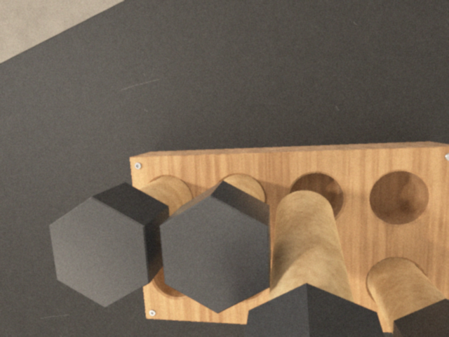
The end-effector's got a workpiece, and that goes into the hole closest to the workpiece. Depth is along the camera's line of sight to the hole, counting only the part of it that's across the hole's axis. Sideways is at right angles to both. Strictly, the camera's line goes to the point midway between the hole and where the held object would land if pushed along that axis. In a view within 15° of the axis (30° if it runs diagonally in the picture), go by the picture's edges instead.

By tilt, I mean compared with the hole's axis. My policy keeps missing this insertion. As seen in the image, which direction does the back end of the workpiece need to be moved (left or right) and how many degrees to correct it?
Right, 7 degrees
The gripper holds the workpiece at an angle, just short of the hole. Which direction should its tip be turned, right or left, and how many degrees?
Left, 7 degrees
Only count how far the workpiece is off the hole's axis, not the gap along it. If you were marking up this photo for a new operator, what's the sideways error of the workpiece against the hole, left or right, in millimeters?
Left, 9.5 mm
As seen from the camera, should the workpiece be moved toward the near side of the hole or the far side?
near
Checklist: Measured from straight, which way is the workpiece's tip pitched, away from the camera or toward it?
The tip is pitched 11° toward the camera.
